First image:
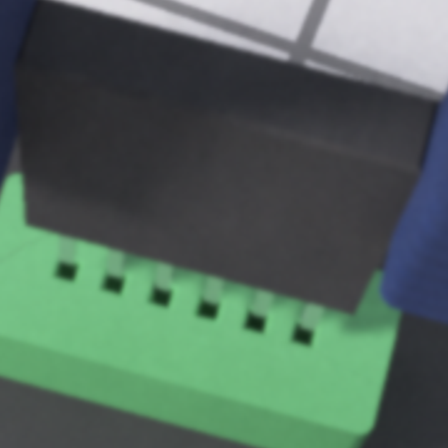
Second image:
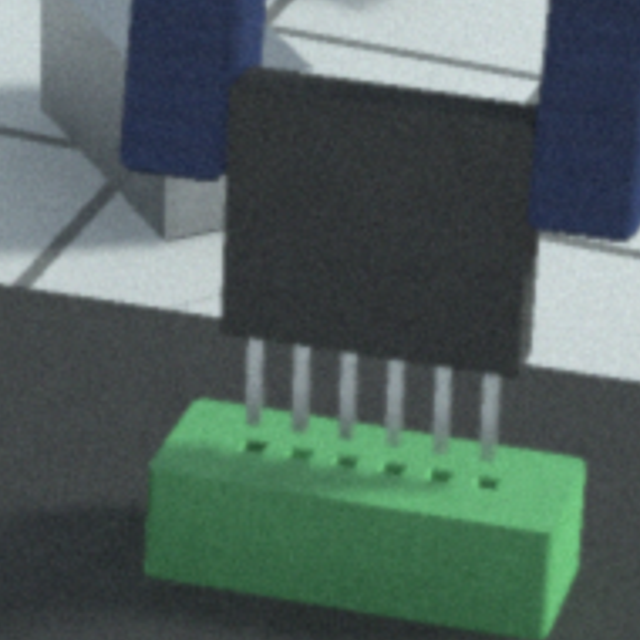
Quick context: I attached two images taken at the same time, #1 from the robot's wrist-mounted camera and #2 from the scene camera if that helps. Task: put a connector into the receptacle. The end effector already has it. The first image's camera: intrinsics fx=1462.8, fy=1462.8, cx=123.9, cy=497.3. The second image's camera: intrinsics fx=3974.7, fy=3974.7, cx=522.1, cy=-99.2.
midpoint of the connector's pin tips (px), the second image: (370,440)
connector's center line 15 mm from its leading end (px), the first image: (207,187)
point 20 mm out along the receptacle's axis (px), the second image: (384,209)

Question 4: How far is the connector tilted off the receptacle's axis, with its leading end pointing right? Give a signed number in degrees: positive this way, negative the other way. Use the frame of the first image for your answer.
0
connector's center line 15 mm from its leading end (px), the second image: (380,250)
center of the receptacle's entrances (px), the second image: (369,464)
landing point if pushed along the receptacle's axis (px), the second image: (368,464)
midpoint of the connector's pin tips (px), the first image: (188,288)
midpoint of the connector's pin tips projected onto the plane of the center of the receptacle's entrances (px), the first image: (186,299)
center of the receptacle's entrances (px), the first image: (185,301)

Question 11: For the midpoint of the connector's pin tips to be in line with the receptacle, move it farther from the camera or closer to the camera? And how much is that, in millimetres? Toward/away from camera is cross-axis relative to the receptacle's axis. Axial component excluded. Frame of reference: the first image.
0.1 mm closer

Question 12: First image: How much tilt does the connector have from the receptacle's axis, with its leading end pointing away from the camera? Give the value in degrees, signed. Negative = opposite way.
0

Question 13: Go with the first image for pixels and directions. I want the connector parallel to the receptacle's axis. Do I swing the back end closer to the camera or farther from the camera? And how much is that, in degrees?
0 degrees
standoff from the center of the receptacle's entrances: 1.9 mm

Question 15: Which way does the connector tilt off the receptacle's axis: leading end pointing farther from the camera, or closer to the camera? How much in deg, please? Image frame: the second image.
0 degrees

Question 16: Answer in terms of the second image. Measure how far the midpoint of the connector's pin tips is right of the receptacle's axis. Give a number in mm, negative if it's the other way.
0.0
